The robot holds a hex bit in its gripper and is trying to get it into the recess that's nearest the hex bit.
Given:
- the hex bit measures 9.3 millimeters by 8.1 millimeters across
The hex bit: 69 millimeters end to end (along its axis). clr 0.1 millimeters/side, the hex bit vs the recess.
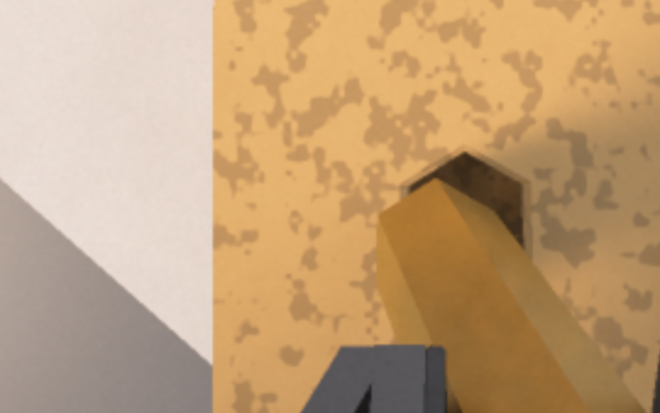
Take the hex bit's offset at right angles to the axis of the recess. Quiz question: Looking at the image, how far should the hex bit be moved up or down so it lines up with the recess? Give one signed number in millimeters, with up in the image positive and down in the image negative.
+1 mm

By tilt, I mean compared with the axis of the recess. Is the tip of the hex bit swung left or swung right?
It's swung left.

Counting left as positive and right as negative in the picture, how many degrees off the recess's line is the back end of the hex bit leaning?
-10°

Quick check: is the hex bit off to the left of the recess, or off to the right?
It's off to the left.

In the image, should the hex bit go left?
No
